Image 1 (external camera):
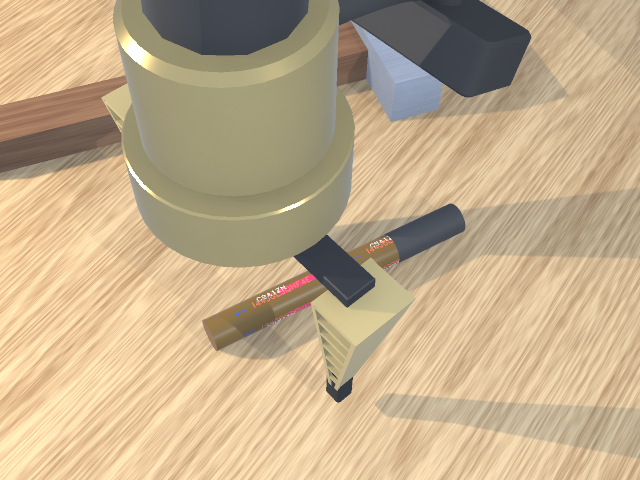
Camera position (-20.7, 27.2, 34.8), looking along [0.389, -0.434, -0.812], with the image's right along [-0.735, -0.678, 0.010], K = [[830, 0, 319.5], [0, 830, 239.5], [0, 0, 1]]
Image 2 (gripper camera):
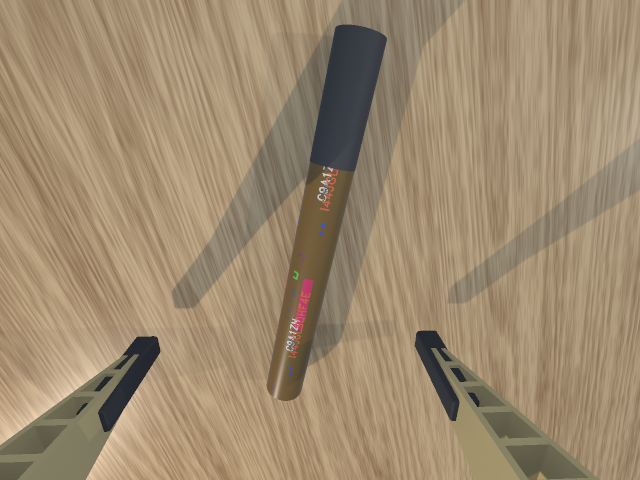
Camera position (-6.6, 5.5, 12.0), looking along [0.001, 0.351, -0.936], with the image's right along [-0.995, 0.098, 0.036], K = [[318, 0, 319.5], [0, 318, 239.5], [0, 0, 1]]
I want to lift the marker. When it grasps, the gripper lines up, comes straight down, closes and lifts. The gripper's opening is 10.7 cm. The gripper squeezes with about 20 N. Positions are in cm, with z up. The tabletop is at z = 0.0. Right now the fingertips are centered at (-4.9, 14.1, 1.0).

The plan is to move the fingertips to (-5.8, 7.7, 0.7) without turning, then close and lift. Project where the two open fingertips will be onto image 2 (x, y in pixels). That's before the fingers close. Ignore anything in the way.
(138, 189) and (437, 187)

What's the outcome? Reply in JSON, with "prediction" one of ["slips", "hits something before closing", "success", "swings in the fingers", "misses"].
{"prediction": "success"}
